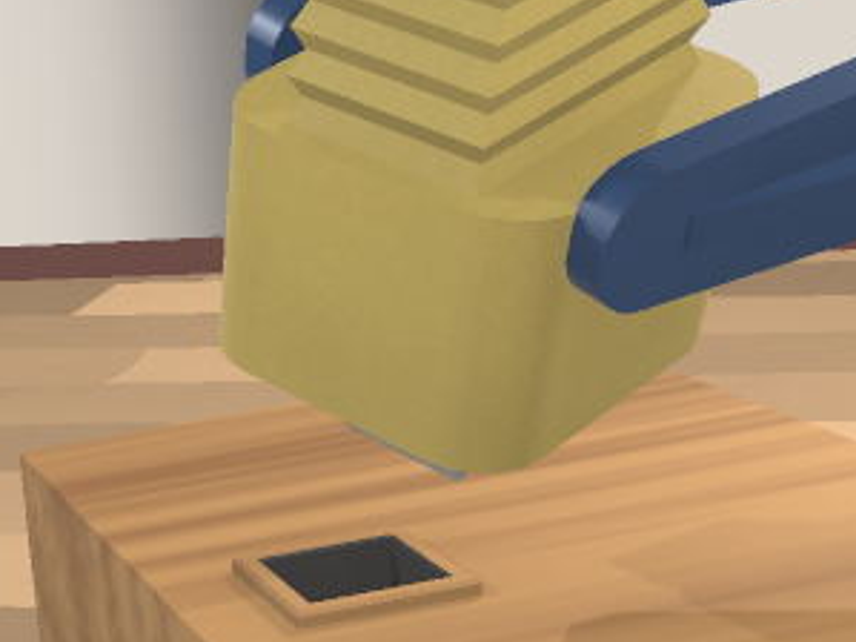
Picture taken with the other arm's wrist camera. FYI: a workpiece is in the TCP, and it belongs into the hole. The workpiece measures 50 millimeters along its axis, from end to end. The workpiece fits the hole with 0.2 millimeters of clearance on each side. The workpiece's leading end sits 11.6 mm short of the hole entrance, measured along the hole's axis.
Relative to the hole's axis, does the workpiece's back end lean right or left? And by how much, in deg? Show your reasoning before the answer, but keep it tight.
Lower end at (442, 426)
30 mm back along its center line: (489, 119)
If it were straight, that would be at (430, 85)
The difference has a component of 53.6 px right
At about 12.67 px/mm, that's 53.6 / 12.67 = 4.2 mm
Its back end leans asin(4.2 / 30) = 8° that way, so its lower end points left
Answer: right, 8 deg
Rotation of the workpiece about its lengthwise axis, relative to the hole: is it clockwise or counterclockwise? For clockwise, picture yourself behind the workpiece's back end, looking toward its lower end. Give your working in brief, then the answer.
Across its lower end, its midline runs from (389, 400) to (497, 452)
Matched to the hole, that would run from (416, 390) to (470, 463)
So it's rolled about 30° counterclockwise
Answer: counterclockwise
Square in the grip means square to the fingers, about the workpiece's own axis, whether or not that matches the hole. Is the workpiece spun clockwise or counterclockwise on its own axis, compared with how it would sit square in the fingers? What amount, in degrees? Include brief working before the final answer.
Across its lower end, its midline runs from (389, 400) to (497, 452)
Square in the fingers, that would run from (399, 395) to (487, 458)
So it's rolled about 13° counterclockwise
Answer: counterclockwise, 13 deg
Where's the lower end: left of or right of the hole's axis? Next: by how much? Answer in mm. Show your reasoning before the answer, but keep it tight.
Lower end at (442, 426), hole at (352, 567)
Gap along the axis ≈ 11.6 mm
Pushed straight in, it lands at (446, 547)
Its miss has a component of 95.5 px right
Scale that way ≈ 11.3 px/mm
Offset = 95.5 / 11.3 = 8.5 mm
Answer: right, 8.5 mm
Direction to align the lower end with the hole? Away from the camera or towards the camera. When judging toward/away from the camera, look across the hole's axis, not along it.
towards
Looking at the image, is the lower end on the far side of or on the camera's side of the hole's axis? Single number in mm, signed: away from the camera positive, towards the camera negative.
+4.1
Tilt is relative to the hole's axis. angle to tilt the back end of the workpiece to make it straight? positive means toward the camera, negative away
-19°
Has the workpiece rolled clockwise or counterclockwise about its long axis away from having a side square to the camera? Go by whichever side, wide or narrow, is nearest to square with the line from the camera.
clockwise
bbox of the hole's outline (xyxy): [260, 535, 448, 601]
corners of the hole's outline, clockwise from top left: (260, 559), (389, 535), (448, 575), (311, 601)
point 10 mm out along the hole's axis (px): (346, 462)
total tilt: 21 deg
